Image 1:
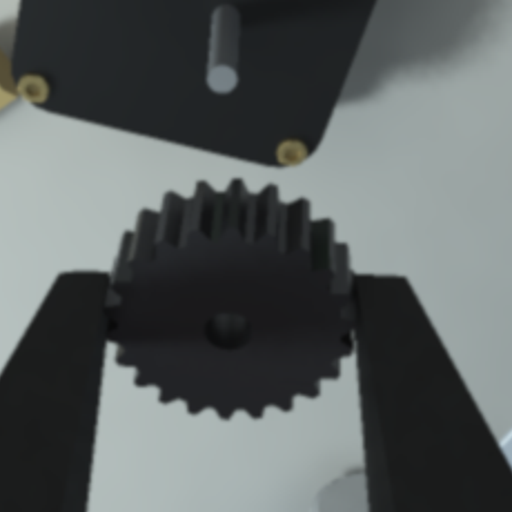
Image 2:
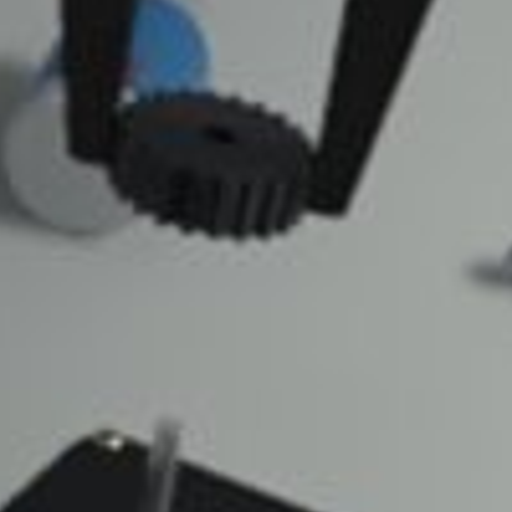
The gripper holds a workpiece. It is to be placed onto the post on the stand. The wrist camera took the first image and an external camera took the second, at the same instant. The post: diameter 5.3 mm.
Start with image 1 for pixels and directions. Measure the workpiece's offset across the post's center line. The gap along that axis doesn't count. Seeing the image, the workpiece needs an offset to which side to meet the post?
The left

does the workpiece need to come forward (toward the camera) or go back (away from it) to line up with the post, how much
forward, 11.3 mm

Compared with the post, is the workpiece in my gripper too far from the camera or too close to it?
It's too far from the camera.
